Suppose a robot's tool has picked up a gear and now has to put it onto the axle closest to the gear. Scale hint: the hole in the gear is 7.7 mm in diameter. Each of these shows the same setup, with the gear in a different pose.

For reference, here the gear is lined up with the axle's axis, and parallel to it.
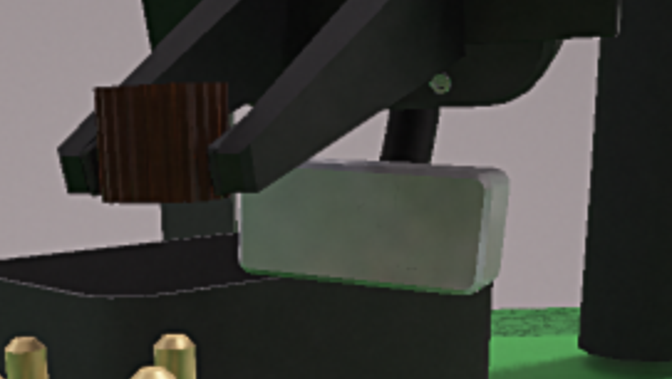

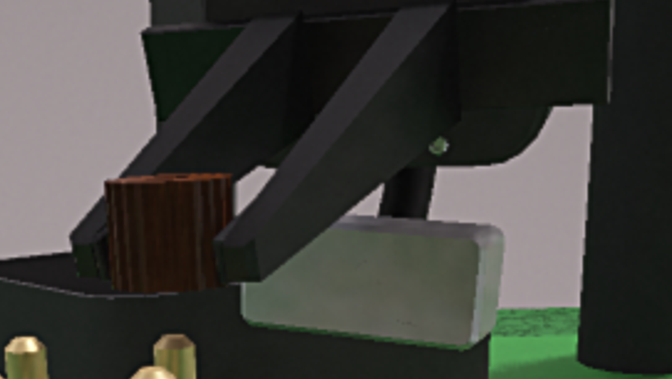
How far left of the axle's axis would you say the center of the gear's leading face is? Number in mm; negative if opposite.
-1
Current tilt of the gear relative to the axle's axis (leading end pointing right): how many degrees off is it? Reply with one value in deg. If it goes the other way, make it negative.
0
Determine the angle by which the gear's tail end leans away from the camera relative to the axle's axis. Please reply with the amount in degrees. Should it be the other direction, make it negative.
0
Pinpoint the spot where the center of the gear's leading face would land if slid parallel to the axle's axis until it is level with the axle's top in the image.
(176, 332)
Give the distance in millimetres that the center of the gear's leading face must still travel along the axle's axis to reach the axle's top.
9 mm
